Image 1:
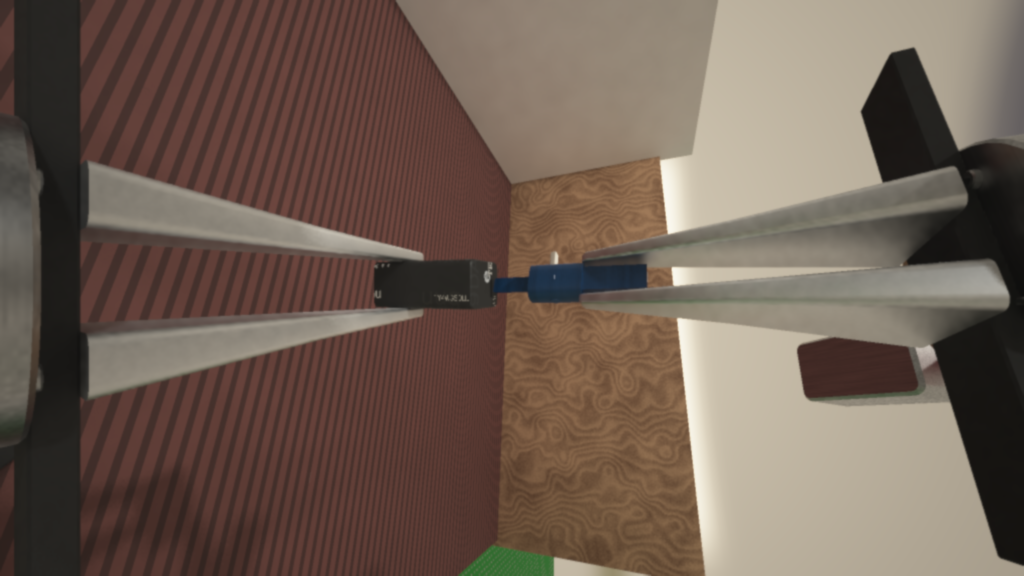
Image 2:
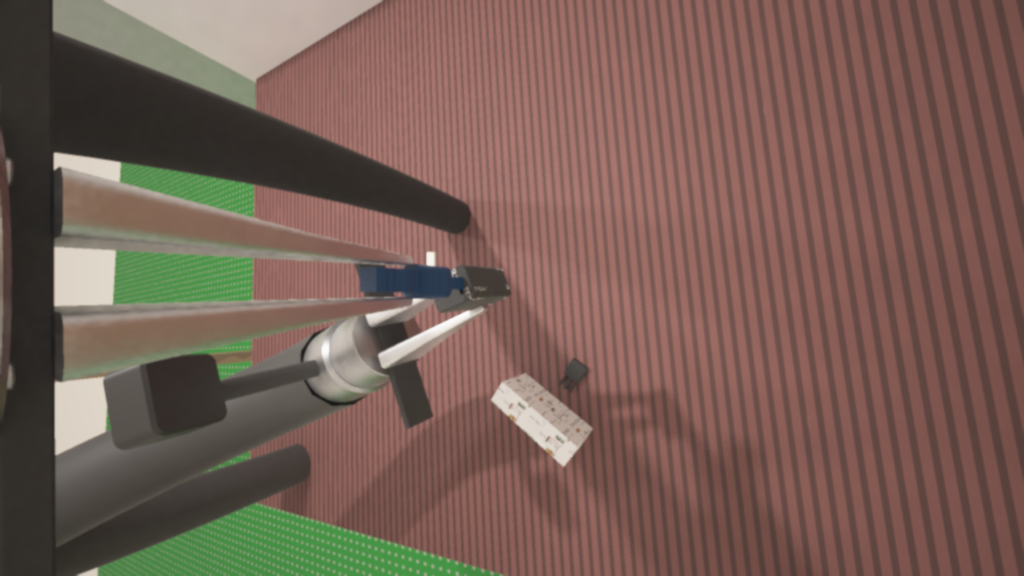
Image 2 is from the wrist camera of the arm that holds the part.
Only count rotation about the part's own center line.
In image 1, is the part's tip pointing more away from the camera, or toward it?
away

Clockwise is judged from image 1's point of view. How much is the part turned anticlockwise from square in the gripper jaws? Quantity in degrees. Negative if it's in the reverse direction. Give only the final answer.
0
